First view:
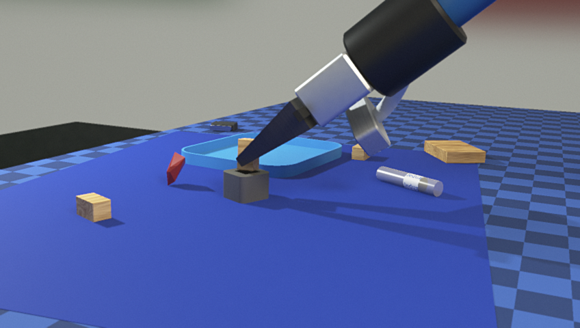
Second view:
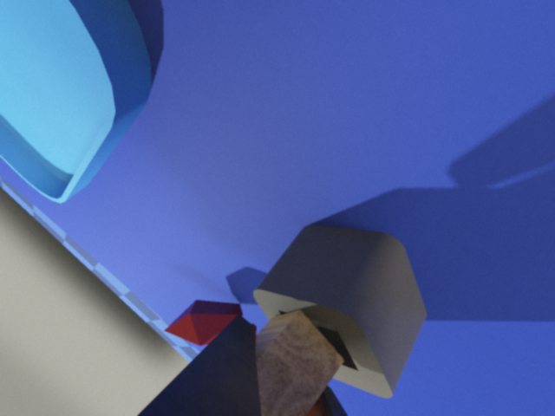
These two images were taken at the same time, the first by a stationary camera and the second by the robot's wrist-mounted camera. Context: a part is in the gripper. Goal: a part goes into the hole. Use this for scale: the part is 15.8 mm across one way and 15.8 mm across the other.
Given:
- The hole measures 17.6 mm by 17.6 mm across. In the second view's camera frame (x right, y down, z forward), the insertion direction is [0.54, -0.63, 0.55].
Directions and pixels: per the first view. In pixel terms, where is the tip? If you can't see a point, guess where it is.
[247, 169]
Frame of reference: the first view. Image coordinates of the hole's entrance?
[247, 171]
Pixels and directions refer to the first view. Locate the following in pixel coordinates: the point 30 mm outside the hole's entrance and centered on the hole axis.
[247, 139]
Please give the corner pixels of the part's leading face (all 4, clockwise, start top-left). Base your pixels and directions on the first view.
[237, 169], [243, 168], [258, 169], [252, 171]
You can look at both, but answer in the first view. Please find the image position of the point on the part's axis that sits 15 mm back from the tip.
[248, 153]
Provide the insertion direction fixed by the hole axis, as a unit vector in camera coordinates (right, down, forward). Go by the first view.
[-0.03, 0.97, 0.22]
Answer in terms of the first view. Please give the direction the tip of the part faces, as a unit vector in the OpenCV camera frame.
[-0.05, 0.99, 0.11]
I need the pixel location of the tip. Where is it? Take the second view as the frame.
[306, 336]
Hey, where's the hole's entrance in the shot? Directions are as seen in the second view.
[317, 340]
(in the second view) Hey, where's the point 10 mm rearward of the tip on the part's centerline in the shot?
[282, 367]
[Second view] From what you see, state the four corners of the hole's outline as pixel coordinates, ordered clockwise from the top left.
[277, 309], [335, 326], [358, 371], [303, 350]
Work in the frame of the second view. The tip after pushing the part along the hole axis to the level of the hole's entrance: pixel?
[308, 333]
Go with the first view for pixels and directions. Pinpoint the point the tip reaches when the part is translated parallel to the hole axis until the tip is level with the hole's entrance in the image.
[247, 170]
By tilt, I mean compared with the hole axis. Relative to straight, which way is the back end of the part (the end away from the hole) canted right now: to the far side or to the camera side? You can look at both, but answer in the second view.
Camera side
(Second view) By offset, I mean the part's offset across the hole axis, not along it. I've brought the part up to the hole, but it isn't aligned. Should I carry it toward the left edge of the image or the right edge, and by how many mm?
The right edge, 2.7 mm
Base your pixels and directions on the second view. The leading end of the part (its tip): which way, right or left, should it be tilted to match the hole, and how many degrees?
Left, 6°
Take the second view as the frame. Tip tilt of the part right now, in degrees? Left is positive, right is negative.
-6°
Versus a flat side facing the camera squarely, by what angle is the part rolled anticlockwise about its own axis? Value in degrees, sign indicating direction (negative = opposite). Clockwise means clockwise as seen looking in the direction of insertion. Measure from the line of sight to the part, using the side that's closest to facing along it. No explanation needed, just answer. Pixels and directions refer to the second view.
-19
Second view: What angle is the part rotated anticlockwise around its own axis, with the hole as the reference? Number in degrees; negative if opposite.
30
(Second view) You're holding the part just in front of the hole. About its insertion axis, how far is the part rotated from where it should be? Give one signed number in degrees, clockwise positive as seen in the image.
-30°
